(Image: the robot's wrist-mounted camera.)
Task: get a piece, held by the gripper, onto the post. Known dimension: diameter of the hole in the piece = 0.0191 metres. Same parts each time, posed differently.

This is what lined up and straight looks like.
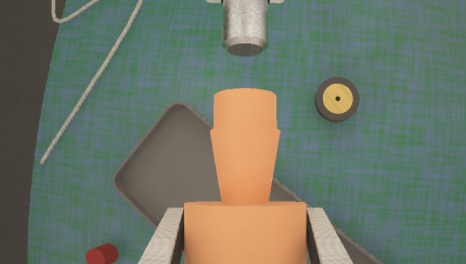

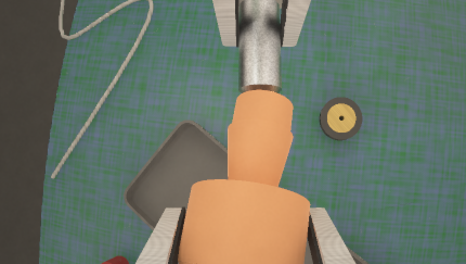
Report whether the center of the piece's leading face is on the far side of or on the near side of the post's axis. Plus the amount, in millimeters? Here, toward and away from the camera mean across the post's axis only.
near side, 2.2 mm
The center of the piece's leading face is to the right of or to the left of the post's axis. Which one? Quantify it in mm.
right, 1.7 mm
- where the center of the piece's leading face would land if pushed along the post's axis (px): (264, 93)
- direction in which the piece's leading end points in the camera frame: [0.14, -0.87, 0.48]

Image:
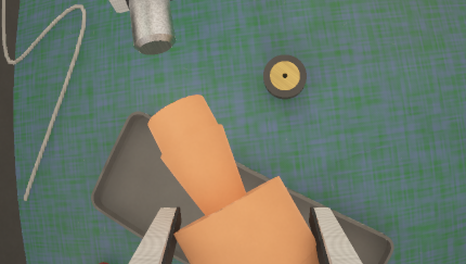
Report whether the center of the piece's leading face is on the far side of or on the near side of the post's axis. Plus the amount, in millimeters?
near side, 7.9 mm
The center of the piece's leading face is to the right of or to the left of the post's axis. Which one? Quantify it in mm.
right, 3.6 mm
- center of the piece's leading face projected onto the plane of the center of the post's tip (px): (163, 38)
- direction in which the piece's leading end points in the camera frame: [-0.49, -0.85, 0.18]

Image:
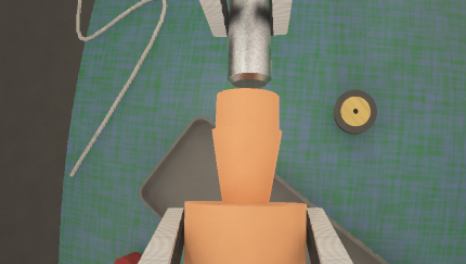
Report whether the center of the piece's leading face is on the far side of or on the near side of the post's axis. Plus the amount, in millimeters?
near side, 11.3 mm
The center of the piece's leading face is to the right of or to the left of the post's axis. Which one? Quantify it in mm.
left, 0.7 mm
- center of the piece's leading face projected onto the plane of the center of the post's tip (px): (247, 75)
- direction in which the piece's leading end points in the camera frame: [0.02, -0.97, 0.23]
